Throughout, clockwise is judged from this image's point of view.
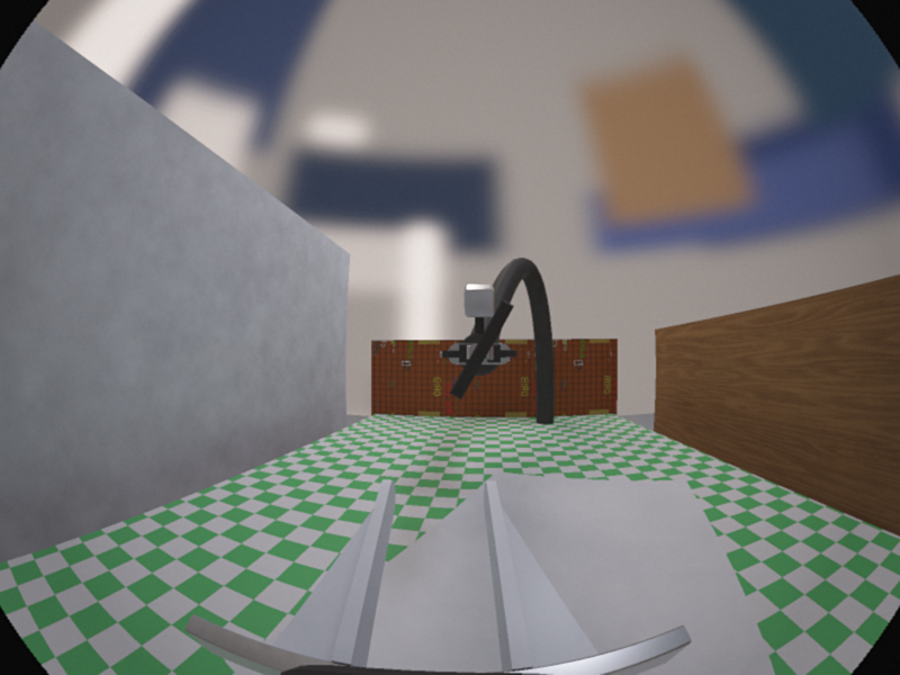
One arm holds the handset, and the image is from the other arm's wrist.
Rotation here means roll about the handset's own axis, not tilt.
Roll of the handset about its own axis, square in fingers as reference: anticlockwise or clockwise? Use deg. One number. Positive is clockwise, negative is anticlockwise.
30

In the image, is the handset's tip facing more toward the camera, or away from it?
toward
